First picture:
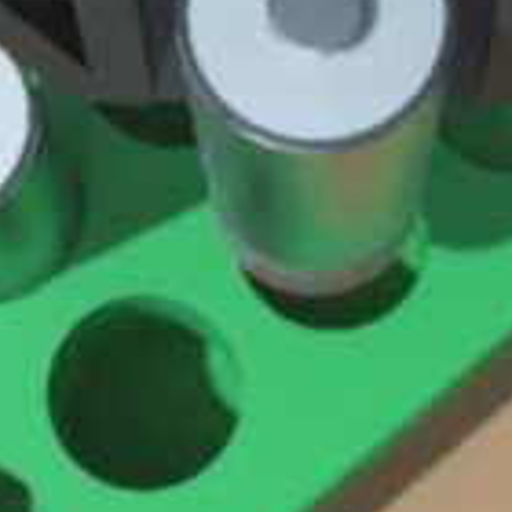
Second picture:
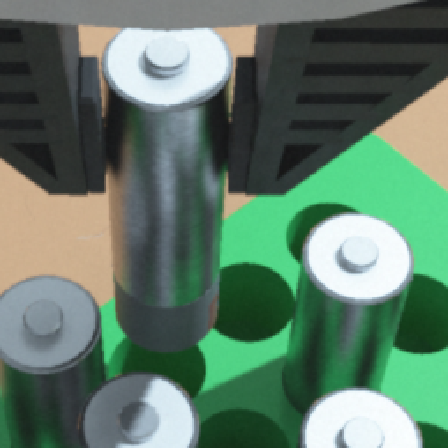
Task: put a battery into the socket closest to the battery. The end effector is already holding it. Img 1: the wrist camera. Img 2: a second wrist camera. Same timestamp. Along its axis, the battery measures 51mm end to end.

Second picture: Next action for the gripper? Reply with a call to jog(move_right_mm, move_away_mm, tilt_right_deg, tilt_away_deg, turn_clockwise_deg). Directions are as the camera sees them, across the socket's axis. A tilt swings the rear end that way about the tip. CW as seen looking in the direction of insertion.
jog(-1.2, 0.1, 0, 0, 0)
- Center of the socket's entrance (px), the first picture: (332, 234)
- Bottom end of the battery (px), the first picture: (315, 192)
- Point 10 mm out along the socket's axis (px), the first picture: (333, 211)
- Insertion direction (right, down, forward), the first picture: [0.02, 0.20, 0.98]
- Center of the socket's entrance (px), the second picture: (157, 368)
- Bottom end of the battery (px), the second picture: (166, 309)
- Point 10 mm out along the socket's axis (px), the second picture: (157, 333)
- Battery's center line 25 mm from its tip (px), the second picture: (166, 200)
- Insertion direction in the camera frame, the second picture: [0.02, 0.59, 0.80]
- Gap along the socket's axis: 16.8 mm
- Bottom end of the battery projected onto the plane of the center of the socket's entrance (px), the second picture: (165, 369)
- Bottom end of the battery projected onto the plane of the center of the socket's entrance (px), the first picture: (315, 233)
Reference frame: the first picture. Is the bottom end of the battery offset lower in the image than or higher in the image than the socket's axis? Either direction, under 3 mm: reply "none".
none
